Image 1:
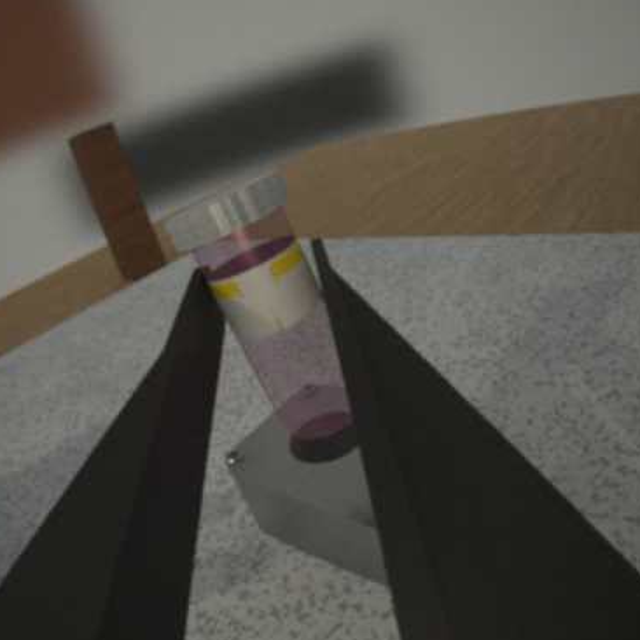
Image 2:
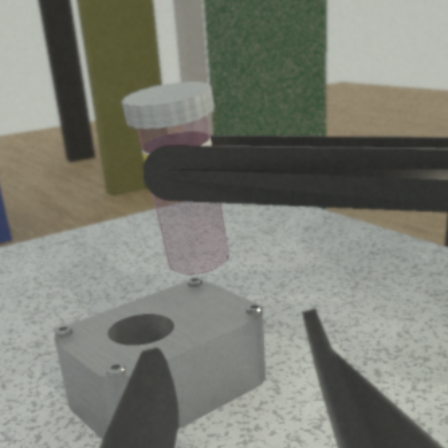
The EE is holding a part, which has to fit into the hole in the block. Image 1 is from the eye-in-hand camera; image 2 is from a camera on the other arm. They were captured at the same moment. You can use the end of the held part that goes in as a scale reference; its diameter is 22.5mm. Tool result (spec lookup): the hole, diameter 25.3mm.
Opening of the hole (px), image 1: (327, 436)
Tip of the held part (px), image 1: (326, 412)
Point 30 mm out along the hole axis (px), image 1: (298, 358)
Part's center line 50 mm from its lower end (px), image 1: (239, 233)
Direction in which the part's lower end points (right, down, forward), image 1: [0.42, 0.89, 0.16]
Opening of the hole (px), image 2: (141, 328)
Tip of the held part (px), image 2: (199, 260)
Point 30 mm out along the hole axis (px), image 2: (130, 255)
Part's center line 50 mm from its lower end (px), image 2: (172, 123)
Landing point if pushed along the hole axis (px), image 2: (204, 323)
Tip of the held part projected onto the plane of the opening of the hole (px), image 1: (351, 481)
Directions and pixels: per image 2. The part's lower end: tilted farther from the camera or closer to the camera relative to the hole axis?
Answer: Farther
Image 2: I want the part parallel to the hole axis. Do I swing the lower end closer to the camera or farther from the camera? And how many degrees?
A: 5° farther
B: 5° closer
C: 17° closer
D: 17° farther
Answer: B
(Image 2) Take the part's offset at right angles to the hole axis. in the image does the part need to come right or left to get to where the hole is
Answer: left
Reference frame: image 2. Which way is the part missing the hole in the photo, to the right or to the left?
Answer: It's missing it to the right.
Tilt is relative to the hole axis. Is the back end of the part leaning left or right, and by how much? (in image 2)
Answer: Left, 6°
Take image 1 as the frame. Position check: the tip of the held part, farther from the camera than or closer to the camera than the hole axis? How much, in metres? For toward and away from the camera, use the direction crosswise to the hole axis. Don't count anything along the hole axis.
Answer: Closer, 0.0242 m
